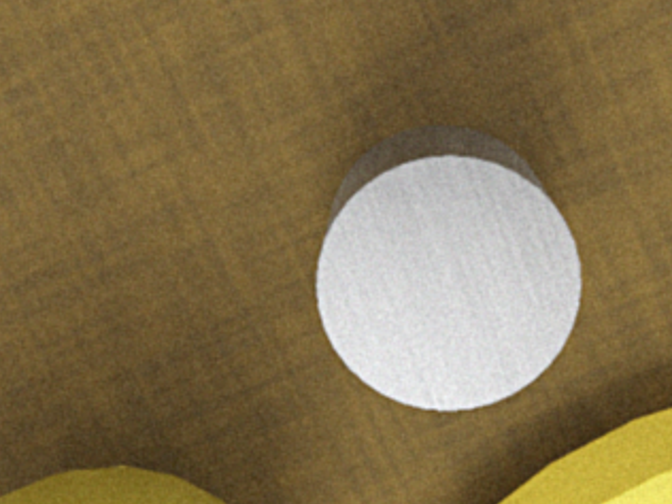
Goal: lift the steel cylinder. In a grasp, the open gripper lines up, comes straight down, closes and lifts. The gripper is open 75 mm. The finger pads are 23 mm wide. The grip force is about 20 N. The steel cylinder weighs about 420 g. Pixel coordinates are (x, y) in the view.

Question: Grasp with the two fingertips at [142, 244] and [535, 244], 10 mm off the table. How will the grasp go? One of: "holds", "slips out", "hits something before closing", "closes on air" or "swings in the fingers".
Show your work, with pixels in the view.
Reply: Way in: a finger hits the steel cylinder at [555, 351].
Answer: hits something before closing
